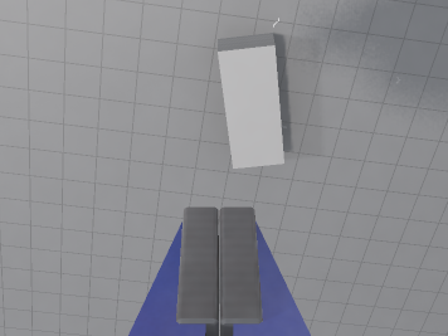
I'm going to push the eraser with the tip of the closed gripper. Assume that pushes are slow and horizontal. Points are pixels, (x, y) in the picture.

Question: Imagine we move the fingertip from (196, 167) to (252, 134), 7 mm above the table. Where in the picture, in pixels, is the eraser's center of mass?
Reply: (252, 103)

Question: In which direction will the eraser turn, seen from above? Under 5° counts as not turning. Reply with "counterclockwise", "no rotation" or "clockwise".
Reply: counterclockwise
